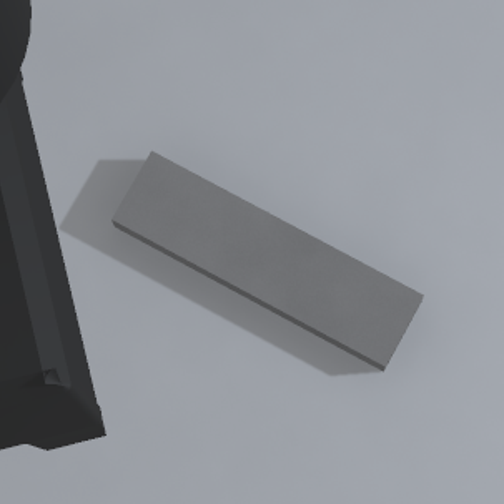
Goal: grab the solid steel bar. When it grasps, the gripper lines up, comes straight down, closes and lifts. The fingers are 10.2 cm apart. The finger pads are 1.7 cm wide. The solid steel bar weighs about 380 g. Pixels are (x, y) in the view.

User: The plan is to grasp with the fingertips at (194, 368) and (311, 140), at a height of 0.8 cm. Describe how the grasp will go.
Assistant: It's held firmly, and lifts cleanly.
